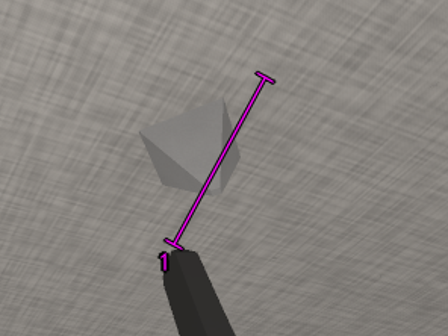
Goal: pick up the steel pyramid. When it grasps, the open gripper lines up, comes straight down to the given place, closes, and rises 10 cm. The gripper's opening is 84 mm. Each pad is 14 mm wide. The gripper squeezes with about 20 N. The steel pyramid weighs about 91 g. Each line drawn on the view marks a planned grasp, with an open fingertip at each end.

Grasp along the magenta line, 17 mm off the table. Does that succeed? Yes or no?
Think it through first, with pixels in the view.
Open fingertips: [173, 244] and [265, 77]
Way in: clear.
The fingers overlap it by 10 mm from their tips.
They meet a corner or a slope.
That's too steep for friction to hold.
Answer: No
